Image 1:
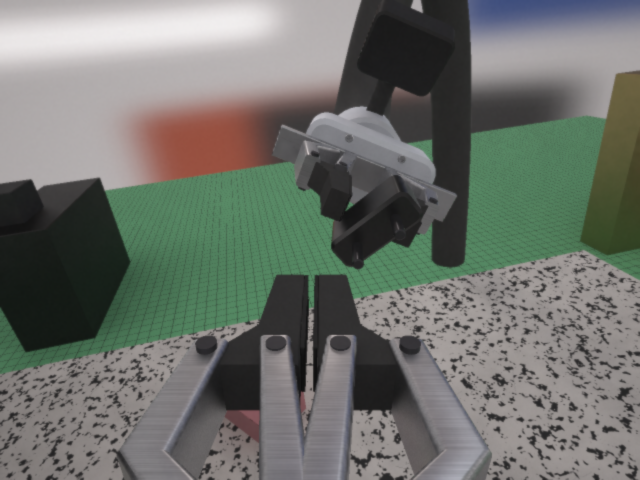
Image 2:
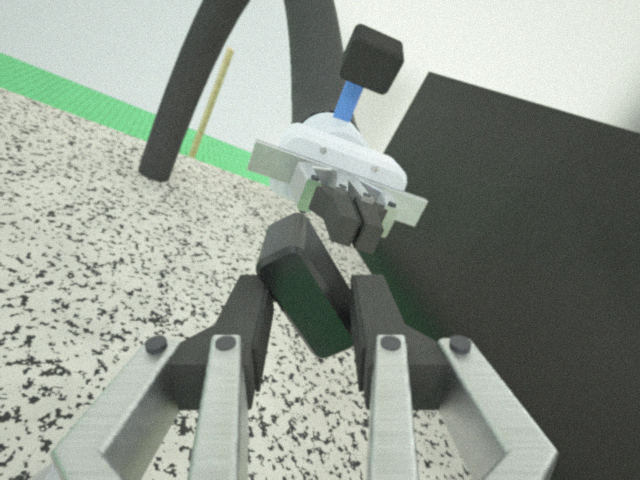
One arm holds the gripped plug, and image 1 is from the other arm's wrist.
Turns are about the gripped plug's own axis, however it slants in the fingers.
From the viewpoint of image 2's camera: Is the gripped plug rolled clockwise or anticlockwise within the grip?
Anticlockwise
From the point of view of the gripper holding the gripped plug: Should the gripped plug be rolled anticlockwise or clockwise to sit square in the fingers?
Clockwise
